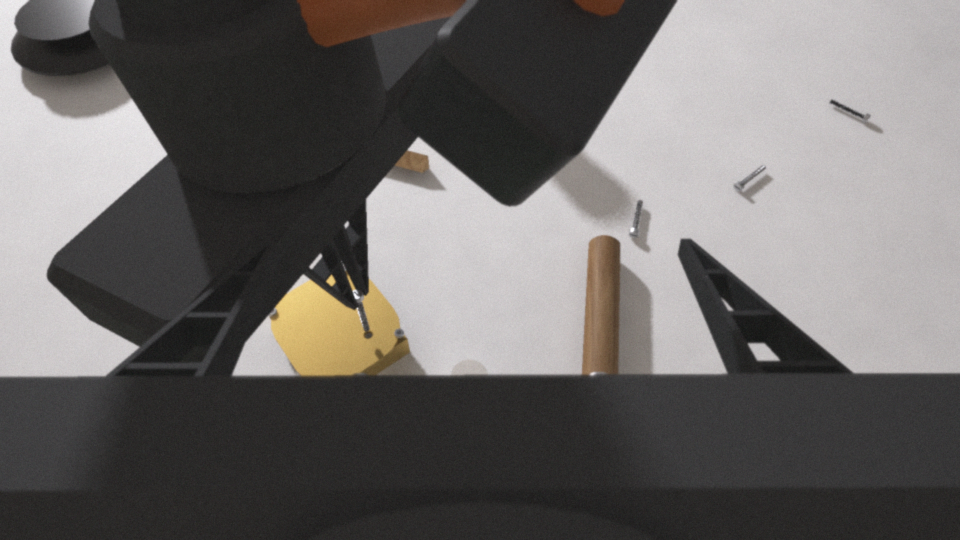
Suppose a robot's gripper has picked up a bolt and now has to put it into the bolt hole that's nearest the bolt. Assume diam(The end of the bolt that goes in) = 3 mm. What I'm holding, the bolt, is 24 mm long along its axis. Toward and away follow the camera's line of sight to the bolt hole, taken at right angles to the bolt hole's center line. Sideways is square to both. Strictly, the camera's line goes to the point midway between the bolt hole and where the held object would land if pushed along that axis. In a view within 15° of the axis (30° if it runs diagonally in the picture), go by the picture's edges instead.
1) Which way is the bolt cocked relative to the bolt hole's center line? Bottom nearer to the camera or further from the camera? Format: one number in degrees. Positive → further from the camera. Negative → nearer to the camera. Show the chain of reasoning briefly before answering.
If it were straight, the bolt would be seen about 31° from end-on
It's seen about 39° from end-on
Its rear end leans 39 - 31 = 8° further from the camera, so its bottom points nearer to the camera
Answer: -8
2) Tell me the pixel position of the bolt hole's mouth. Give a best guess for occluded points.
(368, 334)
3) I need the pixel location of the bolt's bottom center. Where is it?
(366, 329)
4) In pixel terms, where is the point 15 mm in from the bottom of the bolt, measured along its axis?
(360, 308)
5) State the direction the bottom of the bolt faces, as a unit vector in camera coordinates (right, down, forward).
[0.05, 0.68, 0.74]
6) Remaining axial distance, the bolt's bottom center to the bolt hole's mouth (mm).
5.0 mm
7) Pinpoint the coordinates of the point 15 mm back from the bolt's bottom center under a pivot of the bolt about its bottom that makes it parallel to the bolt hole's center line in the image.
(361, 312)
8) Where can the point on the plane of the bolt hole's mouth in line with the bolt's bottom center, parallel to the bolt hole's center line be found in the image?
(368, 334)
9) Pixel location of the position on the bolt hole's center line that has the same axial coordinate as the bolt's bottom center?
(366, 329)
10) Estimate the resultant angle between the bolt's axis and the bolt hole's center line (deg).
8
